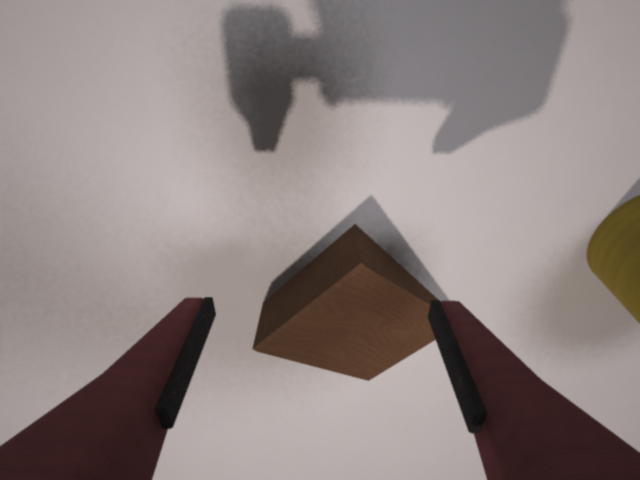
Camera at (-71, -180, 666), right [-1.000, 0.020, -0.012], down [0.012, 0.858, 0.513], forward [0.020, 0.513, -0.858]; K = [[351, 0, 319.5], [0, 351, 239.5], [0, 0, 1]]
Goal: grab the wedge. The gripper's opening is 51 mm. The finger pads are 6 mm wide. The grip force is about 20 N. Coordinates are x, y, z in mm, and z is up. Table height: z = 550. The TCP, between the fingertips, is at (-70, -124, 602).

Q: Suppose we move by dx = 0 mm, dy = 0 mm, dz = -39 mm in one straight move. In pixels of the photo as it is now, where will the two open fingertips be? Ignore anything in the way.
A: (246, 226) and (398, 227)

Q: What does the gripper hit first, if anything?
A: Nothing
